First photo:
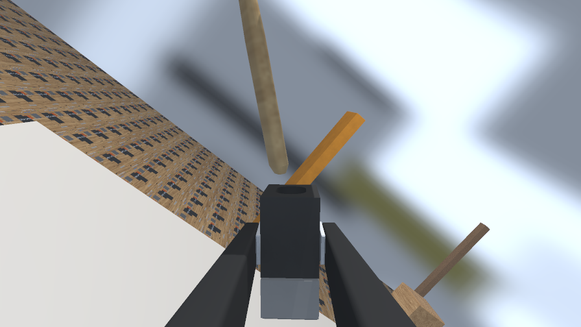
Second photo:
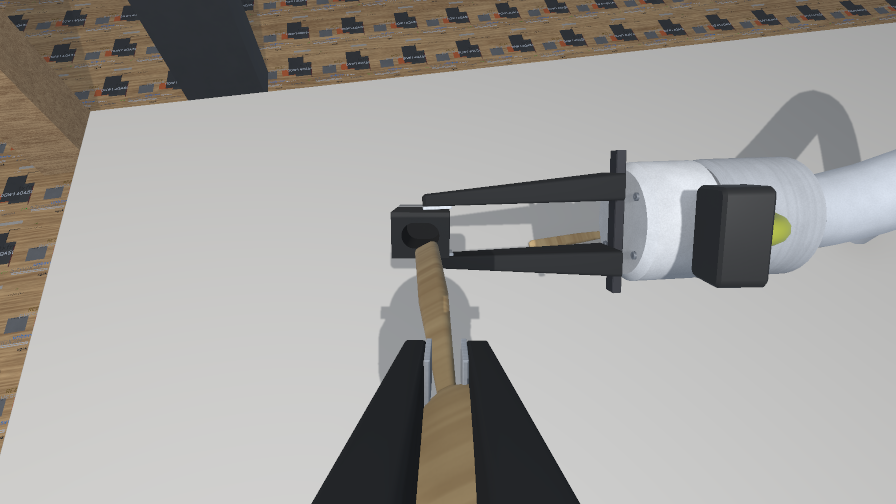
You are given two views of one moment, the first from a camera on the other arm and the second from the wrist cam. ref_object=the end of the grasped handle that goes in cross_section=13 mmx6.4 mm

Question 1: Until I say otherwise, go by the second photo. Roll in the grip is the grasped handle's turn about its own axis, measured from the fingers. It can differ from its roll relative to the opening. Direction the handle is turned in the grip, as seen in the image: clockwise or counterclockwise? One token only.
counterclockwise
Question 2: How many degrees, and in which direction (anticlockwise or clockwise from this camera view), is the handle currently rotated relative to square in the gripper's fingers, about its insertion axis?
28°, anticlockwise
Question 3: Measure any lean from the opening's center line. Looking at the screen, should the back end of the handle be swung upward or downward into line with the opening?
upward
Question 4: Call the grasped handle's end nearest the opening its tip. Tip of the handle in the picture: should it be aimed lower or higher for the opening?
lower
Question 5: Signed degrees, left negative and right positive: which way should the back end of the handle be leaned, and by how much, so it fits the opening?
-5°
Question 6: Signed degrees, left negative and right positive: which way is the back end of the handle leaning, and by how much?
+5°
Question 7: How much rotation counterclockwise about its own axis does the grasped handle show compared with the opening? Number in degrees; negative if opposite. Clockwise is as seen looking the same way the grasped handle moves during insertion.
29
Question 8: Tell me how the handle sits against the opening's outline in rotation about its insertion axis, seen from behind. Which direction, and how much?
Counterclockwise, 29 degrees
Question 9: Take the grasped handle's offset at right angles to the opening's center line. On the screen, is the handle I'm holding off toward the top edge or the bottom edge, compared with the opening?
bottom
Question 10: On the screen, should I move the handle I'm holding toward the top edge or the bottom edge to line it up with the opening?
top
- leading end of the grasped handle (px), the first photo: [280, 172]
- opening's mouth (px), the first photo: [291, 189]
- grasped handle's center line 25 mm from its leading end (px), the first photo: [270, 119]
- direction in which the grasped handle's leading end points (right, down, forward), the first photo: [0.18, 0.97, 0.17]
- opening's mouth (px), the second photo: [420, 235]
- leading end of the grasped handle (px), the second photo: [426, 247]
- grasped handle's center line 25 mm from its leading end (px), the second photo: [428, 265]
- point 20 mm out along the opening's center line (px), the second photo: [418, 241]
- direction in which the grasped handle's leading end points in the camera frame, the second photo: [-0.09, -0.35, 0.93]
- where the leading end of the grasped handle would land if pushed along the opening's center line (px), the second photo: [426, 244]
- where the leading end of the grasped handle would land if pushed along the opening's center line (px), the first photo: [280, 191]
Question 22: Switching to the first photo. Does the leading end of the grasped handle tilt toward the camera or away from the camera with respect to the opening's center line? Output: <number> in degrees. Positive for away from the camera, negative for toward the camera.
5
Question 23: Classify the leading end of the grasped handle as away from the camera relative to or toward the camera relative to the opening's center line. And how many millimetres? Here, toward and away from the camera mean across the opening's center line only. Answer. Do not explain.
3.3 mm toward
